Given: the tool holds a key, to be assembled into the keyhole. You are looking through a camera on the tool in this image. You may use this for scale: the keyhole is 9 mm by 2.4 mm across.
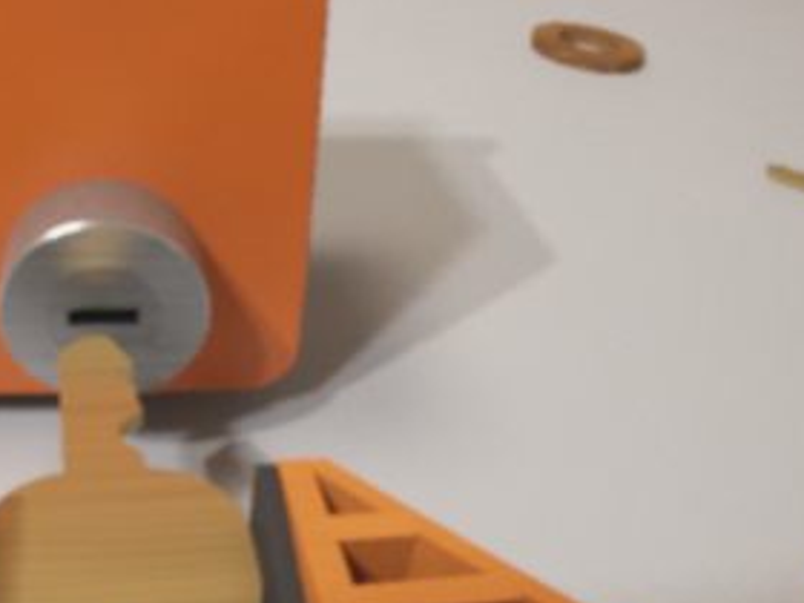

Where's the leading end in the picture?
[95, 343]
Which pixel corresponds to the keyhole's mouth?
[103, 316]
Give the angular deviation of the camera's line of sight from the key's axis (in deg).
35
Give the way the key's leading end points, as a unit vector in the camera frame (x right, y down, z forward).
[-0.09, -0.49, 0.87]
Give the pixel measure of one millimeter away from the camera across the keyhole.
6.7
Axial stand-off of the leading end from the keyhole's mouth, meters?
0.007 m
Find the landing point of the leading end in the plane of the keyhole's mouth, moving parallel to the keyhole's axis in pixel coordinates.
[95, 310]
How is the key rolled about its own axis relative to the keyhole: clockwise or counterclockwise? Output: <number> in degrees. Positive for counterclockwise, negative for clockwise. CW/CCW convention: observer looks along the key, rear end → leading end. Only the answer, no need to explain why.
0
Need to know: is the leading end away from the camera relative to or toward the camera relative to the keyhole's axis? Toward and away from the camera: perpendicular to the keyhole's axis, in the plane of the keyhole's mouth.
toward
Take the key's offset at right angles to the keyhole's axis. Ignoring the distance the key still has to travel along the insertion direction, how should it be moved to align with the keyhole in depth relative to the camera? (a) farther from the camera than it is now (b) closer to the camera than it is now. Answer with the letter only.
a
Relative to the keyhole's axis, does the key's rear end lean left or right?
right
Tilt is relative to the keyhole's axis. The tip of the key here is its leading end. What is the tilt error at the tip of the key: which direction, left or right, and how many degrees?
Left, 3°
